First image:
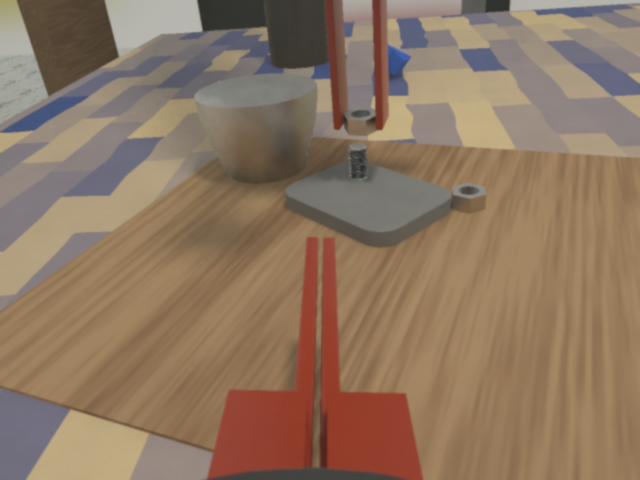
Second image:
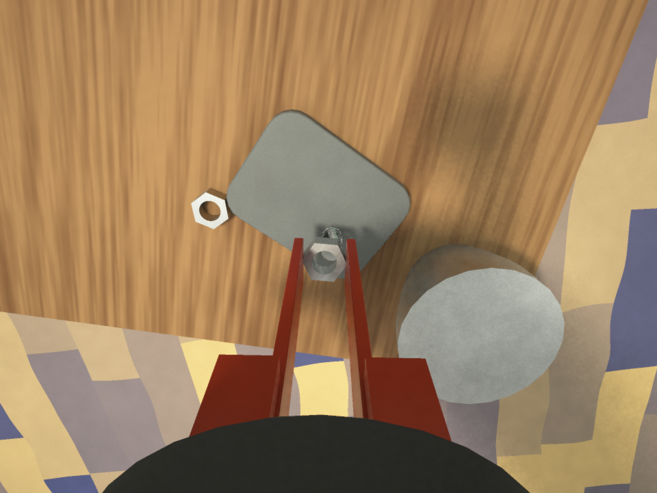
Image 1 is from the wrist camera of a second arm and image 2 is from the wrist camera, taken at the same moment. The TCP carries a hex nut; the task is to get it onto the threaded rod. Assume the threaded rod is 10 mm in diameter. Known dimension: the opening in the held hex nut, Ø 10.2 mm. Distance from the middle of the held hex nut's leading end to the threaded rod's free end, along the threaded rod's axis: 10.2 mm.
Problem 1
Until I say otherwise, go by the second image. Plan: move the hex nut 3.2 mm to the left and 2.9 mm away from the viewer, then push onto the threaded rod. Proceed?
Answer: No. That move goes the wrong way. Tilt the hex nut's tail end 4.7° away from the viewer, pivoting on its leading end. Move the hex nut 3.2 mm to the right and 2.9 mm away from the viewer. Then guide it straight on.
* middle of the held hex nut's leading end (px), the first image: (361, 129)
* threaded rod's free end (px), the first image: (357, 146)
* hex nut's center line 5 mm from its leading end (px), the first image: (361, 120)
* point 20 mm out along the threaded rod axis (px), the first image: (355, 108)
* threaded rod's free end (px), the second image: (332, 251)
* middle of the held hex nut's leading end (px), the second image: (324, 255)
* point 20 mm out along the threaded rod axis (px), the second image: (332, 272)
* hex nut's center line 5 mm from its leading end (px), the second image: (324, 259)
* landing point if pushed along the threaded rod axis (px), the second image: (324, 245)
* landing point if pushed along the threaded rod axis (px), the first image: (362, 148)
